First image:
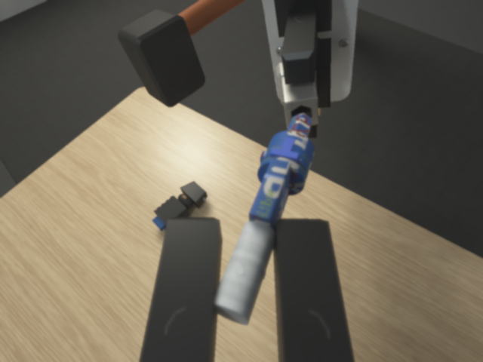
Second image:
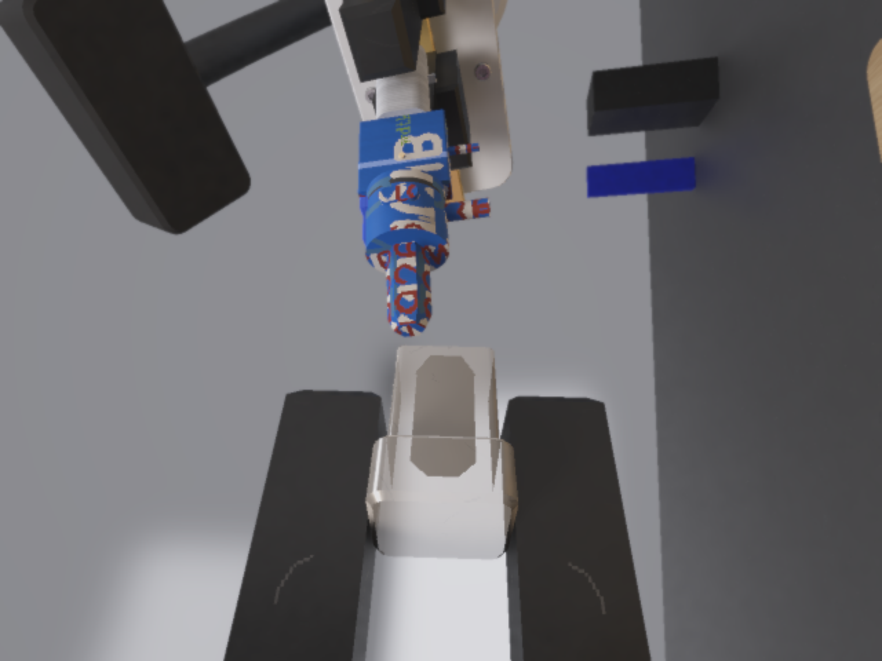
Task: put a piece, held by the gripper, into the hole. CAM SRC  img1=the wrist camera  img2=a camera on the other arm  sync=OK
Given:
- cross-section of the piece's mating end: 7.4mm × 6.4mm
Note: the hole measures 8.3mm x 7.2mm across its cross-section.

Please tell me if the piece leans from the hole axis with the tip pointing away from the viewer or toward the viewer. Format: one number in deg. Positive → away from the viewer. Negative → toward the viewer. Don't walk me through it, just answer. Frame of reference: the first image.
+6
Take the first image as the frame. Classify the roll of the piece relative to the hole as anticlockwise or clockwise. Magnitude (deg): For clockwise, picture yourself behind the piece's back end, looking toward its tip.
clockwise, 9°
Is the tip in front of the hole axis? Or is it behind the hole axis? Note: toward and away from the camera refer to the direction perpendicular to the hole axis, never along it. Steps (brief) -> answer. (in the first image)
The first image: tip at (303, 118), hole at (301, 114)
The second image: tip at (410, 330), hole at (445, 373)
Let g be the gap along the axis, d the offset away from the first image's camera, and s the offset to the right in the first image
s ≈ 0.2 mm
In the first image it looks 1.6 mm out along the axis: 0.66 g + 0.75 d = 1.6
In the second image it looks -5.8 mm across the axis (right is positive): 1.0 d - 0.06 s = -5.8
Solving: g = 9.0 mm, d = -5.8 mm
Answer: in front
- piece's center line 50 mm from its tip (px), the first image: (254, 249)
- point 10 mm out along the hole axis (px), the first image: (304, 133)
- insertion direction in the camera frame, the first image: [0.02, -0.80, 0.60]
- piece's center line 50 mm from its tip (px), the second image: (403, 111)
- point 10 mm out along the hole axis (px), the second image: (446, 327)
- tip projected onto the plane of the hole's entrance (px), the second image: (405, 372)
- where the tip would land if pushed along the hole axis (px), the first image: (300, 102)
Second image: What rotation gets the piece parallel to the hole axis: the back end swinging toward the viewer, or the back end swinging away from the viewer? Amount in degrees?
away, 19°
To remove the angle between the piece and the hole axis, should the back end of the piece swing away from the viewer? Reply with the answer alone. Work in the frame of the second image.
yes
